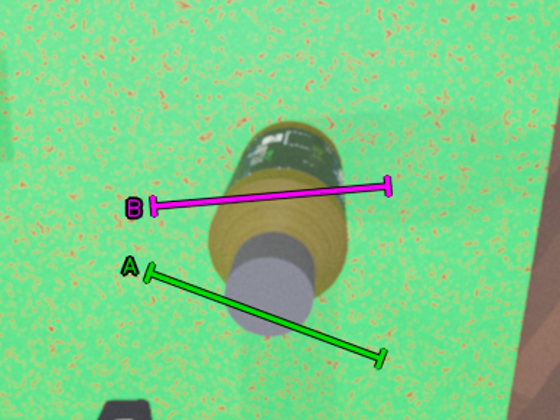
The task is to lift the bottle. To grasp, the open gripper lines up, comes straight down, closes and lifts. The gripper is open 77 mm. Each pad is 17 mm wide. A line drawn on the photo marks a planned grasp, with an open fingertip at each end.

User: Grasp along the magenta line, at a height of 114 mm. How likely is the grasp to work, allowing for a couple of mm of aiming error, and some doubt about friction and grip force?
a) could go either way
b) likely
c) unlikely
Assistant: c
